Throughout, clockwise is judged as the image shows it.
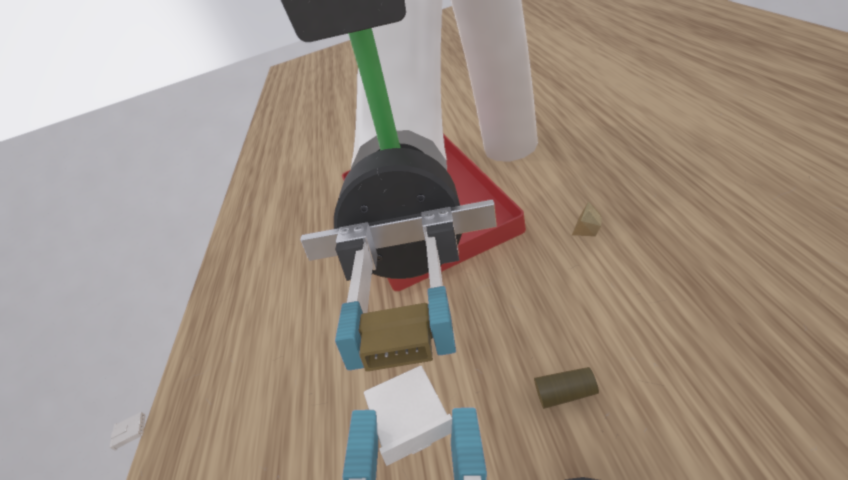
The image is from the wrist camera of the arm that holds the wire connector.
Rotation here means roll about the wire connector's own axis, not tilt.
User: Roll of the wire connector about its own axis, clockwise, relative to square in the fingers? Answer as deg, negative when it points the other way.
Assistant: -13

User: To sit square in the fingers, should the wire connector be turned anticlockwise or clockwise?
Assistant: clockwise
